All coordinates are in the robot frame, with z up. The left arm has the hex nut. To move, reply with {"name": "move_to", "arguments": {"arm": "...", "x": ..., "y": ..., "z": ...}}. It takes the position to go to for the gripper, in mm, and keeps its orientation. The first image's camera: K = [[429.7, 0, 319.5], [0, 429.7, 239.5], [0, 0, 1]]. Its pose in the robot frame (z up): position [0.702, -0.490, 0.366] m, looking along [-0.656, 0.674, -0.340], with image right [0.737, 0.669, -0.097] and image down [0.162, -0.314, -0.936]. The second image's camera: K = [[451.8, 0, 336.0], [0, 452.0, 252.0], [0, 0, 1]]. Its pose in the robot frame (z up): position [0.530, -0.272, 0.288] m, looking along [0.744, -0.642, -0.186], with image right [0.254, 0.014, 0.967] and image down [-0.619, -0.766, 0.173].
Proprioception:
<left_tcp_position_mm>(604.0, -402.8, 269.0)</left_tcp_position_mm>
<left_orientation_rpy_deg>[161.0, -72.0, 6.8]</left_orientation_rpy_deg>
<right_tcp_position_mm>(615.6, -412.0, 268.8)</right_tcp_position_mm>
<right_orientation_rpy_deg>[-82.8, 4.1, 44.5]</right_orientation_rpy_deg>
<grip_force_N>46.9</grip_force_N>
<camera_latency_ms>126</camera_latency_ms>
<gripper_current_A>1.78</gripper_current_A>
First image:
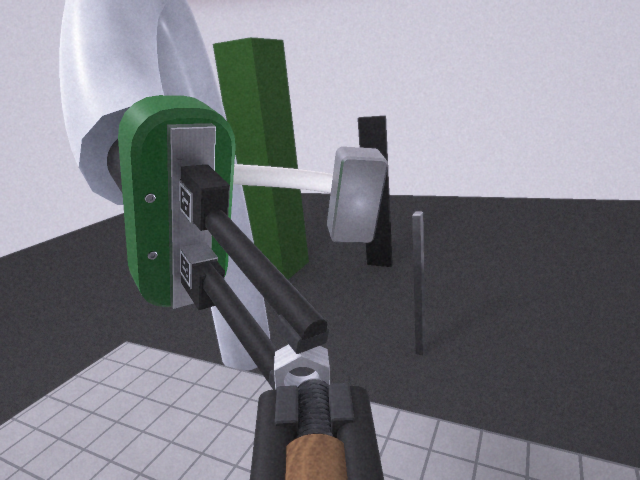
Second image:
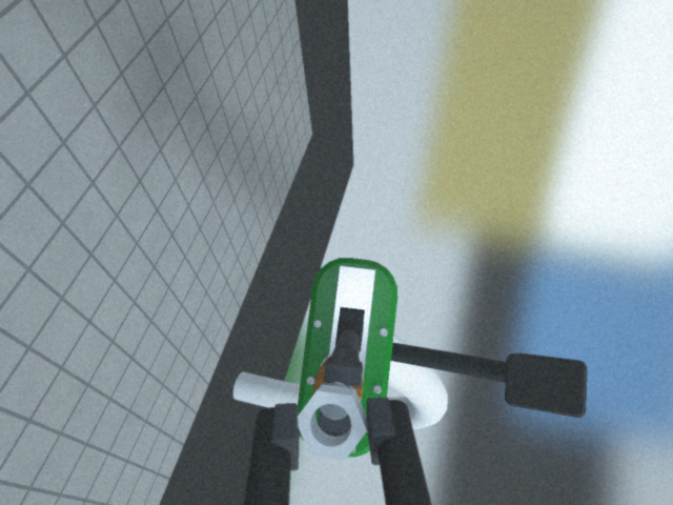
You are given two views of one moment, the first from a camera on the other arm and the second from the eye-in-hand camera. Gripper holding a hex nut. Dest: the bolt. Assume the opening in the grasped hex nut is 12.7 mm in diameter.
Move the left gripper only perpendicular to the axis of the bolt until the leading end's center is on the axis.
{"name": "move_to", "arguments": {"arm": "left", "x": 606.5, "y": -400.2, "z": 268.1}}
